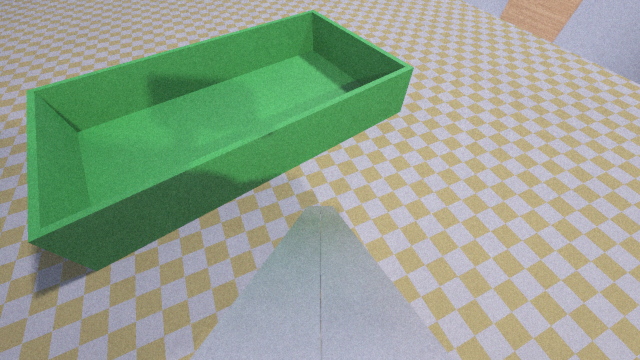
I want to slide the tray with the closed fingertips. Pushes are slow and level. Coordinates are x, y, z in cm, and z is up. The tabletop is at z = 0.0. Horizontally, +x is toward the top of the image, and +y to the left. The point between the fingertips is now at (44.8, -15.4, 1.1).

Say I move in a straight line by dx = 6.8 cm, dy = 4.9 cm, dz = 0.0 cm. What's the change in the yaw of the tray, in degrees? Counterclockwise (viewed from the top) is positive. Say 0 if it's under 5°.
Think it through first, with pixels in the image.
The push goes from (320, 216) to (249, 128).
In the image, it goes mostly up.
The center of mass is at (239, 110).
The push's line passes through the center of mass.
Pushing up, through the center of mass, slides it with almost no turn.
Answer: 0
